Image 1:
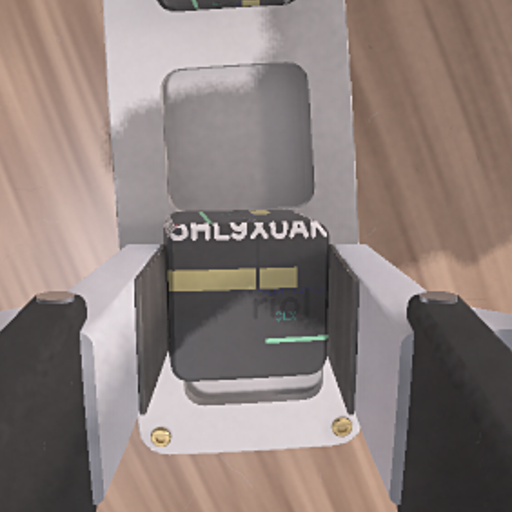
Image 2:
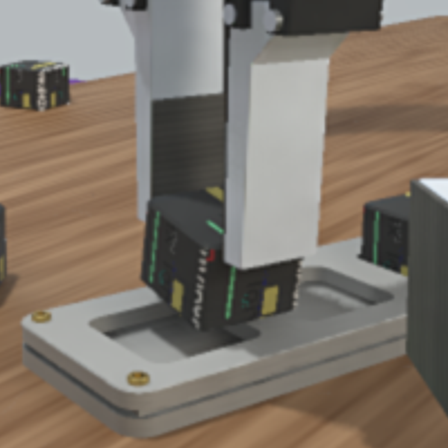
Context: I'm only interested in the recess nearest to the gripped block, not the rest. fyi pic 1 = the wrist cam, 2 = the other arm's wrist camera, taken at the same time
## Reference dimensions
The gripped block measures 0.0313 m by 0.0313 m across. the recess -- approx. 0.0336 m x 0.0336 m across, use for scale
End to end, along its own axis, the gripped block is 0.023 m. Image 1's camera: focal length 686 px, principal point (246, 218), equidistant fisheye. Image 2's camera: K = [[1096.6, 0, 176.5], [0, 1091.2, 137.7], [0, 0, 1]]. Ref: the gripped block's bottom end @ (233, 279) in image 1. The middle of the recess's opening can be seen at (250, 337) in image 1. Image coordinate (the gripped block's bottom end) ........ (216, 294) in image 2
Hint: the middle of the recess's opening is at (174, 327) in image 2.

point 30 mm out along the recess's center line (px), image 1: (251, 382)
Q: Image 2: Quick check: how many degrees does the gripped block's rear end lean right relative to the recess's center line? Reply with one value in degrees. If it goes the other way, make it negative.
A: 5
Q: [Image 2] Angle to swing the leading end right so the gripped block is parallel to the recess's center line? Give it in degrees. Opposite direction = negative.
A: 5
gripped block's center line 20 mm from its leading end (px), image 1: (248, 299)
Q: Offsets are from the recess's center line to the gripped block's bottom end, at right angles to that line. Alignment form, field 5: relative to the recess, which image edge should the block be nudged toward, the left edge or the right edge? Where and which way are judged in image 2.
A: Left edge
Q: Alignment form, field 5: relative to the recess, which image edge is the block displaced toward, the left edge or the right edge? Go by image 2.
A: Right edge
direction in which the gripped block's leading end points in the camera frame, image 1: [-0.16, -0.12, 0.98]
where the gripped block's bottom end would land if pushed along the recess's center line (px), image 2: (216, 311)
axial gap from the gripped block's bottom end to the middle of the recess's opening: 4.7 mm
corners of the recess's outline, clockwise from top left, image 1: (173, 272), (318, 263), (323, 398), (185, 406)
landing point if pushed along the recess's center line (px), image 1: (234, 274)
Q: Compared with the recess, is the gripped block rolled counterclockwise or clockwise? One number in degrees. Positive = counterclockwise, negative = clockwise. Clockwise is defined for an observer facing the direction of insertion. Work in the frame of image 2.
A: -4
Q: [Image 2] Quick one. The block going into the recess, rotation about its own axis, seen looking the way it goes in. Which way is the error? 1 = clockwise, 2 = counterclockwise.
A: 1
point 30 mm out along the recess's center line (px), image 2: (175, 212)
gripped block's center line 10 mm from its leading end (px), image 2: (221, 260)
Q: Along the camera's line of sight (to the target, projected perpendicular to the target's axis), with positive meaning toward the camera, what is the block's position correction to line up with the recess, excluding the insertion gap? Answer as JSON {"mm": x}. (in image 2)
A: {"mm": 11.6}
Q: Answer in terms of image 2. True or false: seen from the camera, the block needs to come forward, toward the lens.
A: True
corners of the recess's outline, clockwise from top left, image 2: (81, 321), (188, 295), (269, 334), (156, 366)
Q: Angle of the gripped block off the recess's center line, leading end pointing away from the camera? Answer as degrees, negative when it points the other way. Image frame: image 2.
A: 8
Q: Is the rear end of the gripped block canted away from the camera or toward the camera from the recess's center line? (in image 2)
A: toward
